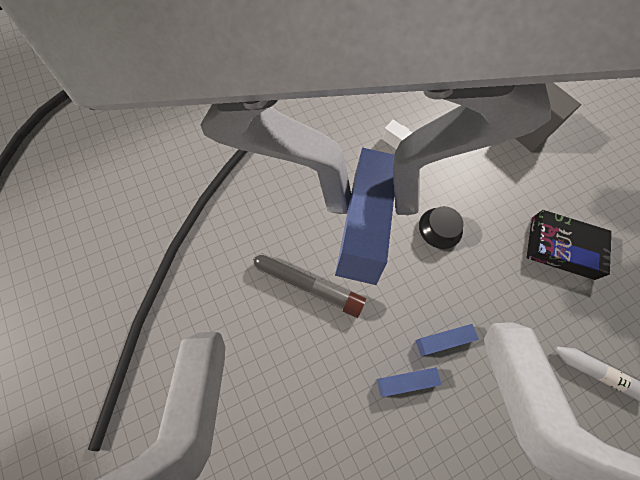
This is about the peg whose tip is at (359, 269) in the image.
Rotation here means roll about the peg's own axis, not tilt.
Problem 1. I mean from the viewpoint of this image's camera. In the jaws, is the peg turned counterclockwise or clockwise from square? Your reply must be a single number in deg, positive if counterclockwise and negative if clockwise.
-17.9
